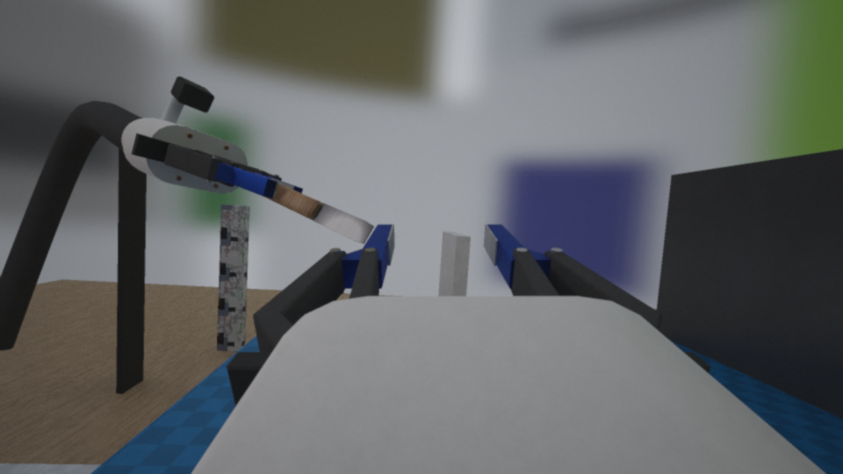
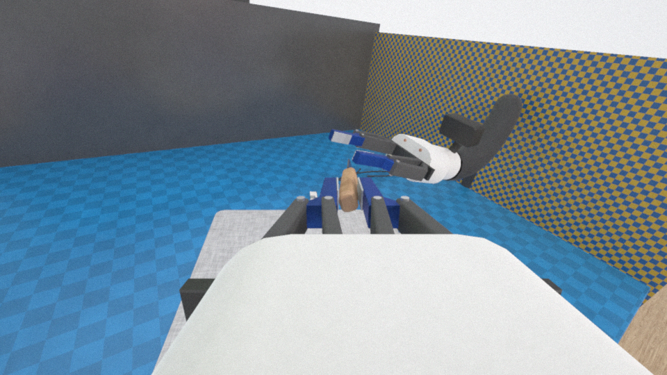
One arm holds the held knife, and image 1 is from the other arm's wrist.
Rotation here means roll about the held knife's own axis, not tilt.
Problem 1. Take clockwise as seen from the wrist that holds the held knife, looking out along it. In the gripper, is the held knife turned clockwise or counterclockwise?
Counterclockwise

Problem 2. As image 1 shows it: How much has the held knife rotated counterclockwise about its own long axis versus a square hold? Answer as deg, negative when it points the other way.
-18

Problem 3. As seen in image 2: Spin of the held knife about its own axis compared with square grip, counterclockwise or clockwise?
Counterclockwise
